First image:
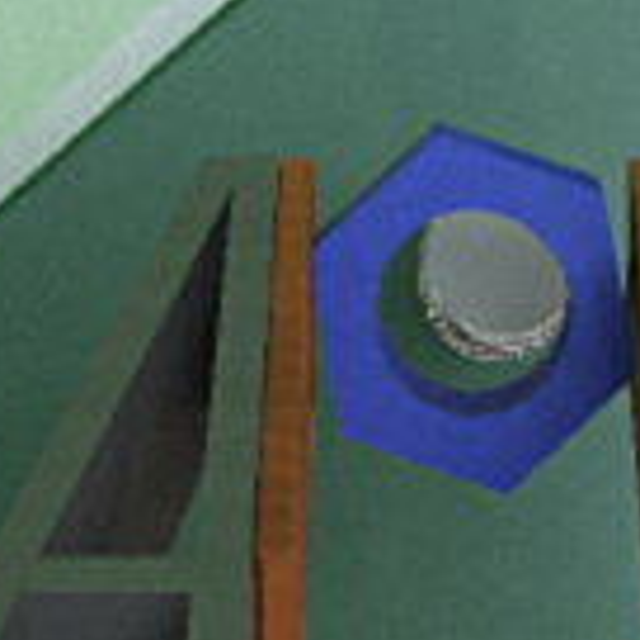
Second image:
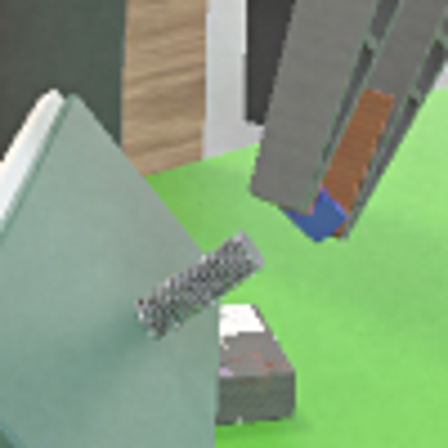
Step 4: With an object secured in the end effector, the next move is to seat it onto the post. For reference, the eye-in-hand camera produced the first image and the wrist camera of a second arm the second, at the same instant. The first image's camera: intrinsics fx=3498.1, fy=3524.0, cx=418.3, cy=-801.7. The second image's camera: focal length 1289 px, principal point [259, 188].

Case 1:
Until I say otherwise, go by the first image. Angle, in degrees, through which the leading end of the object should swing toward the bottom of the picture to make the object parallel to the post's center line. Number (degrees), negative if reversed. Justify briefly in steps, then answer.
Leading end at [472, 291]
10 mm back along its center line: [473, 324]
If it were straight, that would be at [475, 277]
The difference has a component of 46.7 px toward the bottom of the picture
At about 25.52 px/mm, that's 46.7 / 25.52 = 1.8 mm
Its rear end leans asin(1.8 / 10) = 10° that way, so its leading end points toward the top of the picture
Answer: 10
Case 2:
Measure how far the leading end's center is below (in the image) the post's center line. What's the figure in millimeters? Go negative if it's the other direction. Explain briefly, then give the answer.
Leading end at [472, 291], post at [505, 252]
Gap along the axis ≈ 8.2 mm
Pushed straight on, it lands at [469, 302]
Its miss has a component of 49.3 px toward the bottom of the picture
Scale that way ≈ 22.69 px/mm
Offset = 49.3 / 22.69 = 2.2 mm
Answer: 2.2
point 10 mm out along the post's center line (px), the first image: [510, 236]
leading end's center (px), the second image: [289, 214]
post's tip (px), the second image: [252, 249]
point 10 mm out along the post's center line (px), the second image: [300, 216]
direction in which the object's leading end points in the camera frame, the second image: [-0.71, 0.69, 0.10]
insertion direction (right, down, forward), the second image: [-0.81, 0.56, 0.19]
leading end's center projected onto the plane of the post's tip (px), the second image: [250, 240]
